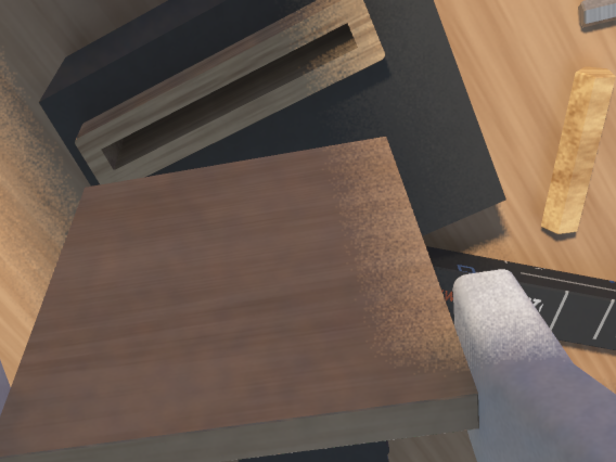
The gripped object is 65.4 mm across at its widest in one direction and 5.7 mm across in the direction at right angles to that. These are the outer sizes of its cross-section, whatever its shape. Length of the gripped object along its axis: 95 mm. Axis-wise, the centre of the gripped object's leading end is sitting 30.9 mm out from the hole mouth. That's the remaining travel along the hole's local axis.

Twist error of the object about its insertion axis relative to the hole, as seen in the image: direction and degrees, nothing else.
clockwise 17°
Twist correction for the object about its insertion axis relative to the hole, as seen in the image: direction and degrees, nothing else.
counterclockwise 17°
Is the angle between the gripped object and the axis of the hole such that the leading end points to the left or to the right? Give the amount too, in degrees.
0 degrees
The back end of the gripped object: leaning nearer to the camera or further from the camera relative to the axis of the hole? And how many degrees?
0 degrees
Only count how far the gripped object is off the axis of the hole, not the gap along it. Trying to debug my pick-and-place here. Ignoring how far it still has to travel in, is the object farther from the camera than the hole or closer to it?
Farther
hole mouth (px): (224, 100)
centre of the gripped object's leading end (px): (234, 174)
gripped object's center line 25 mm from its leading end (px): (233, 223)
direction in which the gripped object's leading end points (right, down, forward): [0.03, -0.57, 0.82]
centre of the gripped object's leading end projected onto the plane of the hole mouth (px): (236, 126)
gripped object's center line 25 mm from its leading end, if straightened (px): (232, 223)
